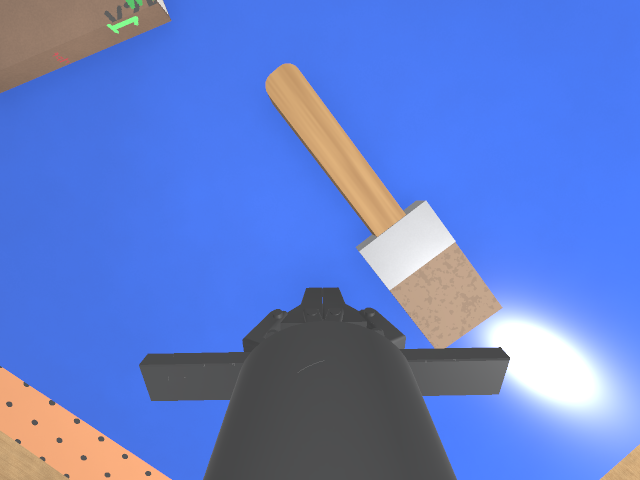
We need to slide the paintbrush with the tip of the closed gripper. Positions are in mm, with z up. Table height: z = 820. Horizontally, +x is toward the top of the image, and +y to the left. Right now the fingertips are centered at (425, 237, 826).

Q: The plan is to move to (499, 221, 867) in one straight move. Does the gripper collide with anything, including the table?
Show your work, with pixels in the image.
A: Path of the gripper's tip: (322, 298) to (370, 138)
Height above the table: 6 mm to 47 mm
Nothing is in the way.
Answer: No
